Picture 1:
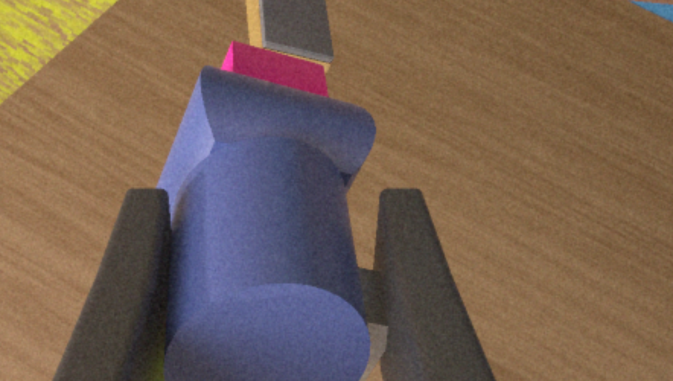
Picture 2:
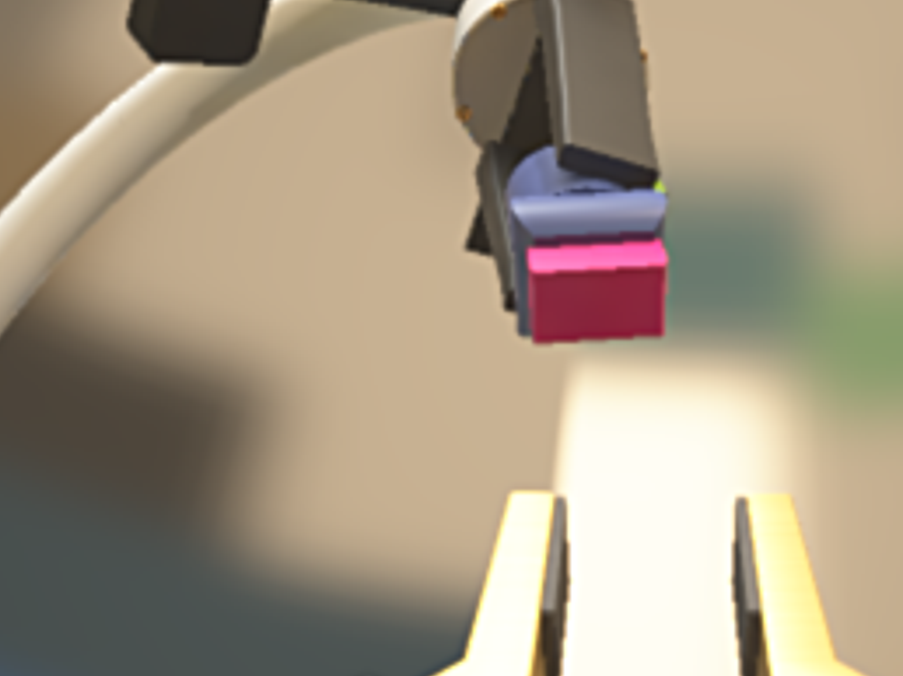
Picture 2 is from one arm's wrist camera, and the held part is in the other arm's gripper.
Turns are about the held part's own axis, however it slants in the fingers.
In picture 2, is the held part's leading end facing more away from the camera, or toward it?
toward

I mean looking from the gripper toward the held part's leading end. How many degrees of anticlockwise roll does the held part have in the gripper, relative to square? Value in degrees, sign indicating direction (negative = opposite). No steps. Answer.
-20
